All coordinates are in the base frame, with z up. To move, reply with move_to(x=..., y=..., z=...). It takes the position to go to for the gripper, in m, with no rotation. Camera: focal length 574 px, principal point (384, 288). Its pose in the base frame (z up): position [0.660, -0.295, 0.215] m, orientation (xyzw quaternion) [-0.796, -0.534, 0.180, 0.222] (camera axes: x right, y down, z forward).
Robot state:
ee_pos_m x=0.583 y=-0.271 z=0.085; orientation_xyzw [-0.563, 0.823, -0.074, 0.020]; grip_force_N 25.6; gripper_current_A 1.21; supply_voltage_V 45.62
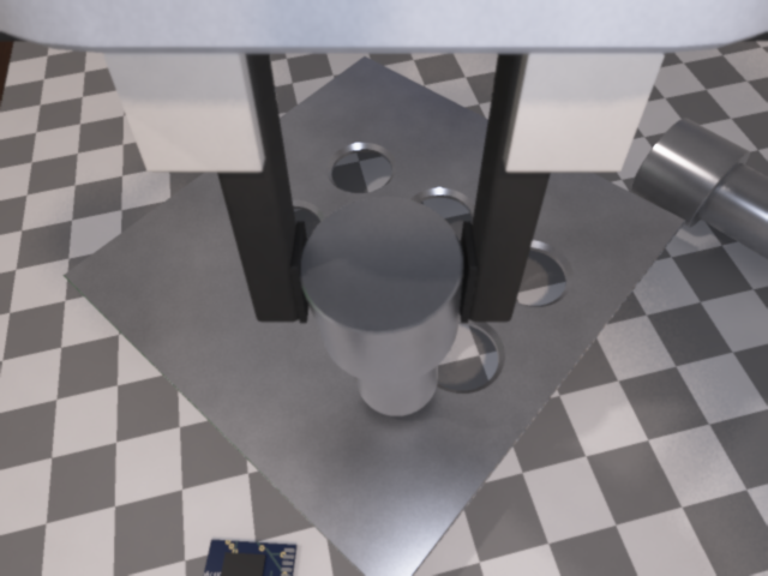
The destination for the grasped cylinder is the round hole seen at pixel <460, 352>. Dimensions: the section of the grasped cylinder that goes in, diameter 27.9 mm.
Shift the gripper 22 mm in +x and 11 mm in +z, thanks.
move_to(x=0.605, y=-0.271, z=0.096)
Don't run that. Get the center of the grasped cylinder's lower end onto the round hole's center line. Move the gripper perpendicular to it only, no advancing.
move_to(x=0.580, y=-0.245, z=0.085)
